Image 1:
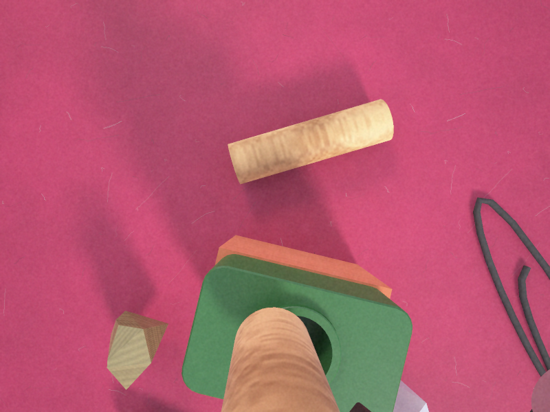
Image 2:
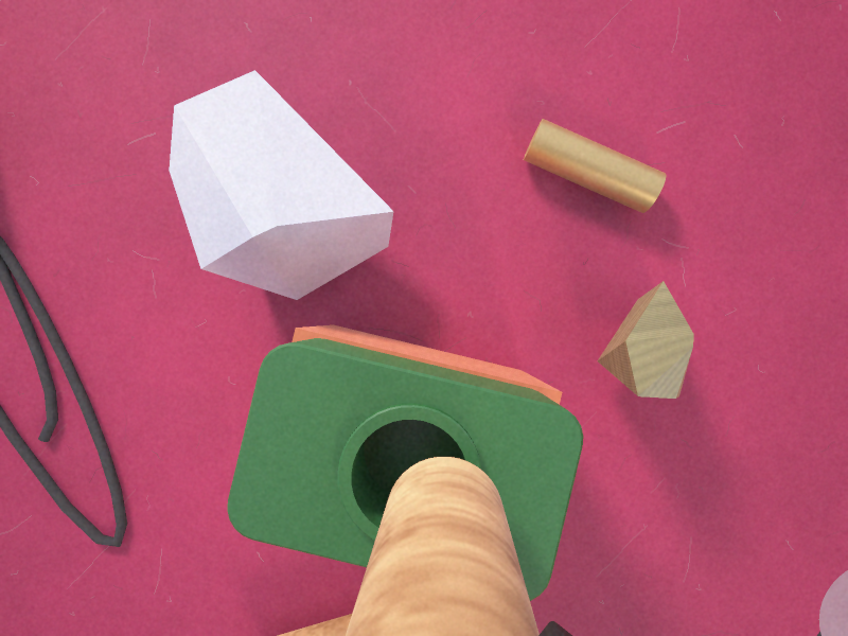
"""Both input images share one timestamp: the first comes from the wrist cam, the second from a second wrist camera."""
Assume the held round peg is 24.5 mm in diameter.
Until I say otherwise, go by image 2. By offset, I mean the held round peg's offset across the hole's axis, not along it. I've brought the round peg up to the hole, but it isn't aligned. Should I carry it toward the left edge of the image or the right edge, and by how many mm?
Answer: The left edge, 7.4 mm
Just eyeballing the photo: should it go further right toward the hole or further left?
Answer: It should go further left.
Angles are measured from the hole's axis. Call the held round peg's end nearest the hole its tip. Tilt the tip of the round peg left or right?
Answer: Left
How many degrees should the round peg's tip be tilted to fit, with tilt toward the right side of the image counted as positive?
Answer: -2°
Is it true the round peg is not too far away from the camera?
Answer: No
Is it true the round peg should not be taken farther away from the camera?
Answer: Yes
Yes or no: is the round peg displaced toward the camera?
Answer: No
